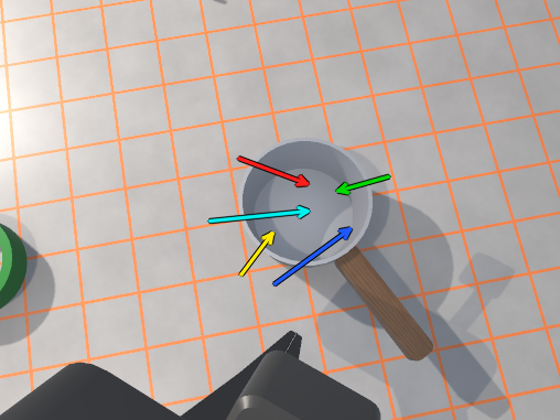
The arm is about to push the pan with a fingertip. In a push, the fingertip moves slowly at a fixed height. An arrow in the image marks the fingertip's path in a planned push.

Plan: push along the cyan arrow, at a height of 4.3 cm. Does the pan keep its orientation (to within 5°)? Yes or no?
Yes
